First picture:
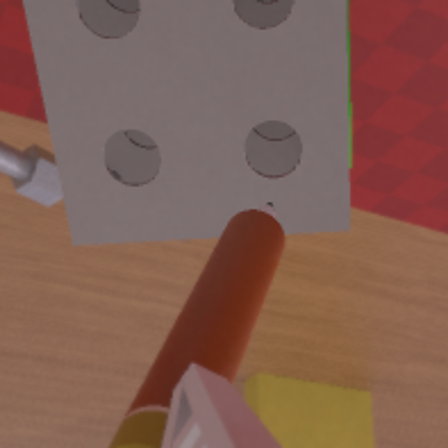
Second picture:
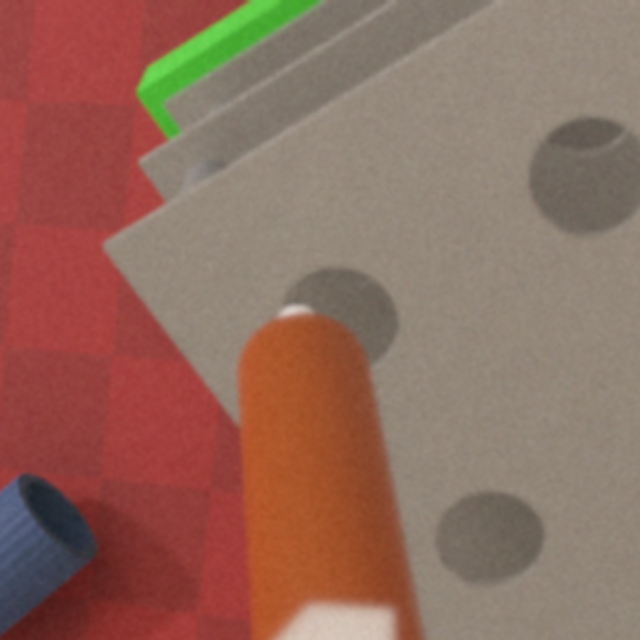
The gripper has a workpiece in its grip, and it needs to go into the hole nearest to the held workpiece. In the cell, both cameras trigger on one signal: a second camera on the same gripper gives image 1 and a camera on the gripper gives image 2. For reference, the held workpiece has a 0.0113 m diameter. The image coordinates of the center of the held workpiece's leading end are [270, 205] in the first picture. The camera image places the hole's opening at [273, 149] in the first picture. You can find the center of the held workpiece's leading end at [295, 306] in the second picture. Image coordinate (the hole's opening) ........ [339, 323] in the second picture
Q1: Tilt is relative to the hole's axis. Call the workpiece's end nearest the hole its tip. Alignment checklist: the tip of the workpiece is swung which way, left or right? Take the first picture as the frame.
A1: right
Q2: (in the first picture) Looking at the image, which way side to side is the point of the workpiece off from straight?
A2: Right
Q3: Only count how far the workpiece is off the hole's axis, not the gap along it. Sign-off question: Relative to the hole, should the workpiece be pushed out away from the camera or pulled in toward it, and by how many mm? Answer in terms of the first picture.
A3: In toward the camera, 7.2 mm
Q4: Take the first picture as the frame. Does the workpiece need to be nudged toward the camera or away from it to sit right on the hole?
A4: Toward it
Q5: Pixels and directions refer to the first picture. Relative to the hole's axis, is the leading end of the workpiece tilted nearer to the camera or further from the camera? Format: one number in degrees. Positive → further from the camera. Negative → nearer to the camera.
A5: 0
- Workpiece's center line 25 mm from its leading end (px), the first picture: [246, 257]
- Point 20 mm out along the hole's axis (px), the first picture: [271, 186]
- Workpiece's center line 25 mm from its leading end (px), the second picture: [309, 413]
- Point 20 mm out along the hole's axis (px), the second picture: [324, 414]
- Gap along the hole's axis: 11.0 mm
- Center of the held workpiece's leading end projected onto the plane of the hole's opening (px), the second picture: [304, 260]
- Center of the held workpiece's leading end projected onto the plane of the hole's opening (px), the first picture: [271, 184]
